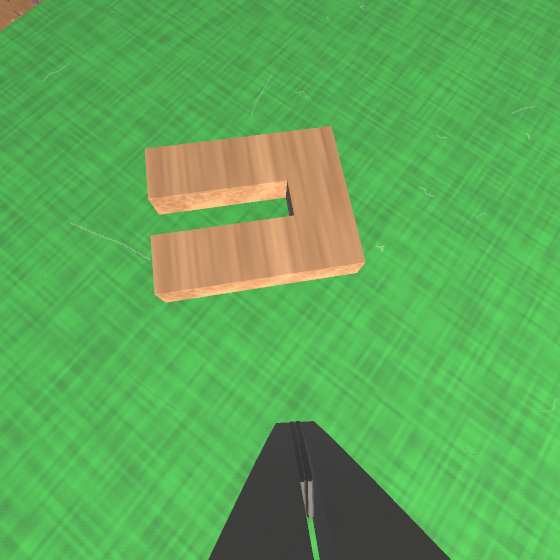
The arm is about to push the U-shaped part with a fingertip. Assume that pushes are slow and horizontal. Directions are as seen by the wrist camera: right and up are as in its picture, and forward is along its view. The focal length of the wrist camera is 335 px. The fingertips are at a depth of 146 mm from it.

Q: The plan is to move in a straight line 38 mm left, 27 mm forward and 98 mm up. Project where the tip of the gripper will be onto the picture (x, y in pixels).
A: [219, 221]

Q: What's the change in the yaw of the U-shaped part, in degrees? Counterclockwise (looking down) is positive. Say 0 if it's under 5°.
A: -23

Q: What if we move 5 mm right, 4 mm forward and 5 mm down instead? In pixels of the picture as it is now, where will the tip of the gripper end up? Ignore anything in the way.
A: [306, 441]
